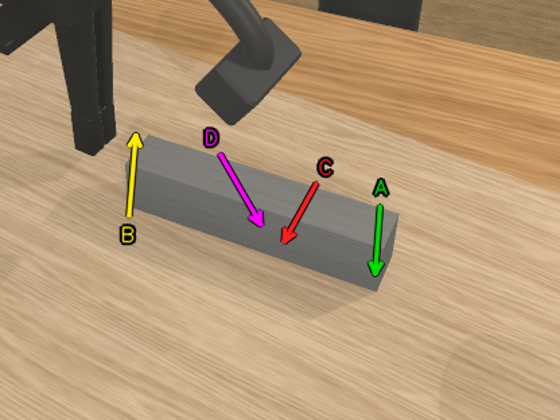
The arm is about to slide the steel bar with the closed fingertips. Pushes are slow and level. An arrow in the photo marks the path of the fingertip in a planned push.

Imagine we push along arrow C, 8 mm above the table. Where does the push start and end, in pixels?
From (316, 183) to (284, 241)

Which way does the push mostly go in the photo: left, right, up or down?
down

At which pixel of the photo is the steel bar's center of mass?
(257, 209)

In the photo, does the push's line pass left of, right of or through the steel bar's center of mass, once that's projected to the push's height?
Right of it

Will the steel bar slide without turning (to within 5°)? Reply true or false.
false
